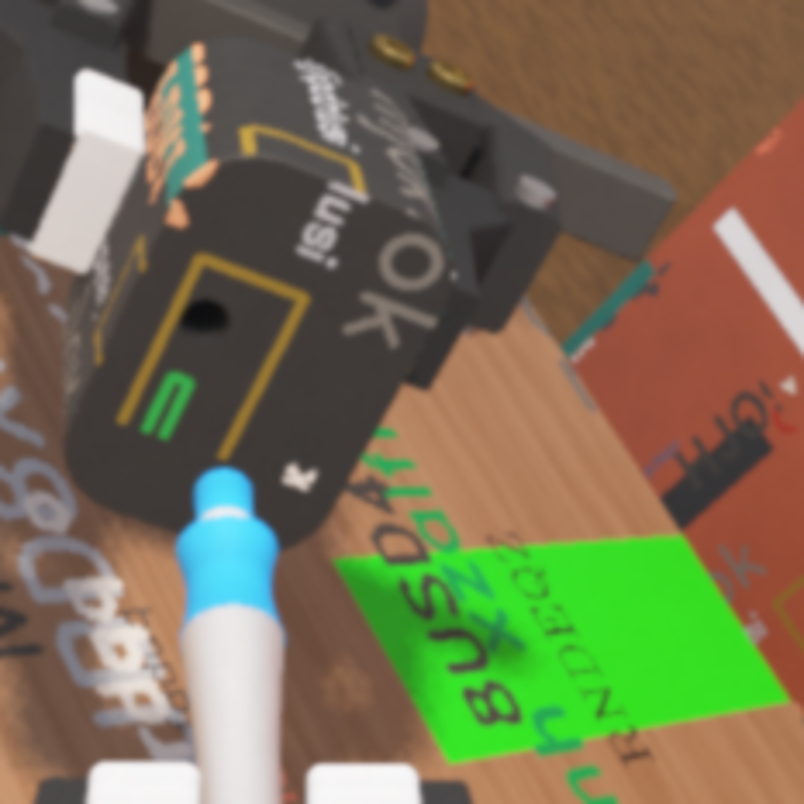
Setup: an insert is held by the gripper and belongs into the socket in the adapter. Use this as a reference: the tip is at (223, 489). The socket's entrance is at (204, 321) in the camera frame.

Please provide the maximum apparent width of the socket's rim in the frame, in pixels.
51 px

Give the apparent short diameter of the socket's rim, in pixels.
45 px

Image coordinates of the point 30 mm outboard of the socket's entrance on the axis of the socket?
(223, 501)

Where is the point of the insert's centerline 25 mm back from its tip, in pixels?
(236, 734)

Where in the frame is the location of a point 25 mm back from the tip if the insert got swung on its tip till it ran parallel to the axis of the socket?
(243, 687)

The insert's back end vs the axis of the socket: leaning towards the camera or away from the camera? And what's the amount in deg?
Away, 10°

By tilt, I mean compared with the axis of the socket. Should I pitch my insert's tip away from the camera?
Yes.

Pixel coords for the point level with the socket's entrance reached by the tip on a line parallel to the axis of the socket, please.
(204, 309)

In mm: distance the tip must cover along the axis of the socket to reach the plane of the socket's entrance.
30 mm

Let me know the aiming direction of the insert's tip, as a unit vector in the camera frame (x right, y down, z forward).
[-0.06, -0.71, 0.70]

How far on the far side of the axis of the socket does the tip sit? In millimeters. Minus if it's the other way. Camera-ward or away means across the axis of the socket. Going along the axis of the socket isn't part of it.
-1

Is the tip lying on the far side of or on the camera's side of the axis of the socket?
Camera's side
